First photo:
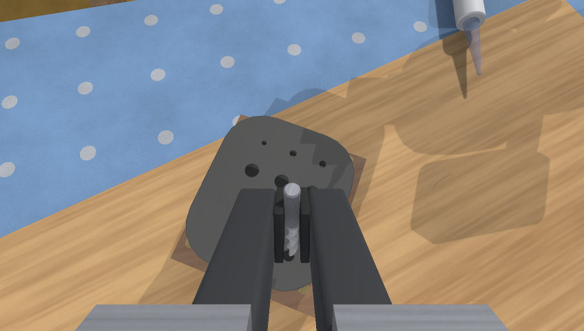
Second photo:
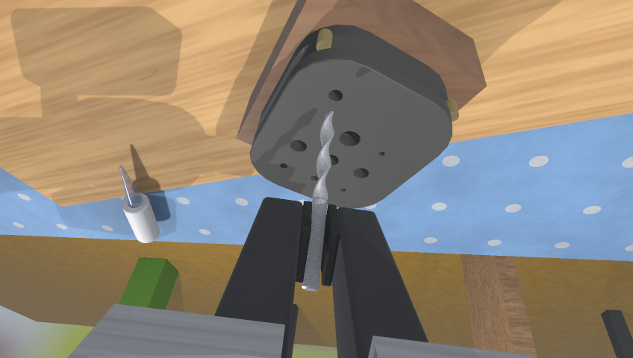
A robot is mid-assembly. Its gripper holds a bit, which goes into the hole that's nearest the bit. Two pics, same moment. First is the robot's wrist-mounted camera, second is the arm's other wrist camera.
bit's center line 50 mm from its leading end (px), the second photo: (313, 261)
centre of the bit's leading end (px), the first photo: (291, 251)
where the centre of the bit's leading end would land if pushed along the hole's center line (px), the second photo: (331, 97)
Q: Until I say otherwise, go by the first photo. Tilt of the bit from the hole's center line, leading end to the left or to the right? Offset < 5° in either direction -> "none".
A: none
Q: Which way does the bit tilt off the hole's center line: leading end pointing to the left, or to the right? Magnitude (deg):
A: right, 1°
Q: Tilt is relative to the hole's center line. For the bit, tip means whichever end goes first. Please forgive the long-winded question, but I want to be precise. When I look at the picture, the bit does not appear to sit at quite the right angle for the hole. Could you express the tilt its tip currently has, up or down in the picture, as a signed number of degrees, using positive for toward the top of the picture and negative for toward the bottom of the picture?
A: -10°
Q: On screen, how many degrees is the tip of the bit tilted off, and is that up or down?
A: 10°, down
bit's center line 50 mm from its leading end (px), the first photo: (291, 201)
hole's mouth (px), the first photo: (288, 255)
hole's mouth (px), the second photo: (335, 96)
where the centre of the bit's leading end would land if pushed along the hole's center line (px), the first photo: (291, 253)
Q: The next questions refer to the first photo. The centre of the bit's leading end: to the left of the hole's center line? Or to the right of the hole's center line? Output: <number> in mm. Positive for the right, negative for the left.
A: 1.3
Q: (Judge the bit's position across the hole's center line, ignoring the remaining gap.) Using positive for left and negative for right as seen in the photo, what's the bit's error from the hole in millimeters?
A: -1.3 mm
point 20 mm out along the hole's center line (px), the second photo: (330, 136)
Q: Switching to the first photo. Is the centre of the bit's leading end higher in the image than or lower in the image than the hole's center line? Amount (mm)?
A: higher, 1.1 mm
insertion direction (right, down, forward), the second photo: [0.11, -0.78, 0.61]
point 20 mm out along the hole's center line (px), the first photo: (289, 251)
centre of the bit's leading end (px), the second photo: (329, 114)
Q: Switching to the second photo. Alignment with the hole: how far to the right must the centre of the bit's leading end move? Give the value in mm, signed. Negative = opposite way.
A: 1.4
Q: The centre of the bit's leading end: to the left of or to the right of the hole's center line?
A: left
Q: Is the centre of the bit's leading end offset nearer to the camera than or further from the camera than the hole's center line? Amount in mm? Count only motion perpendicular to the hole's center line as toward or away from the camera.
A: further, 1.0 mm
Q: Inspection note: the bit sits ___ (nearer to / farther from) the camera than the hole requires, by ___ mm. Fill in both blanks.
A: Farther from, 1.0 mm
